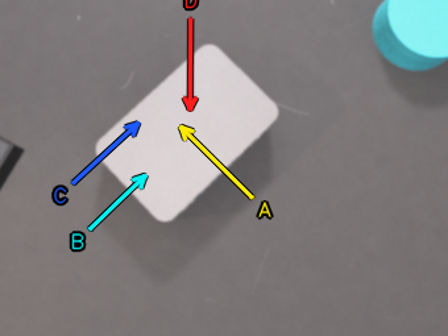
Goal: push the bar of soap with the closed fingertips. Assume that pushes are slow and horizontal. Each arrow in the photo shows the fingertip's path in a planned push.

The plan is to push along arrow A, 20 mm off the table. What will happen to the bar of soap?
It slides along with almost no turn.
